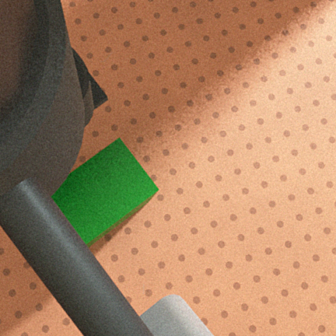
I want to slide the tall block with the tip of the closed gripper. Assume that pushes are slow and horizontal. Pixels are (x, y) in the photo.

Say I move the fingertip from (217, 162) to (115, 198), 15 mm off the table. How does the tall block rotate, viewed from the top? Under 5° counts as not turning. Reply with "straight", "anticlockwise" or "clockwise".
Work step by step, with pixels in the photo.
In the photo, it goes mostly left.
The center of mass is at (99, 201).
The push's line passes through the center of mass.
Pushing left, through the center of mass, slides it with almost no turn.
Answer: straight
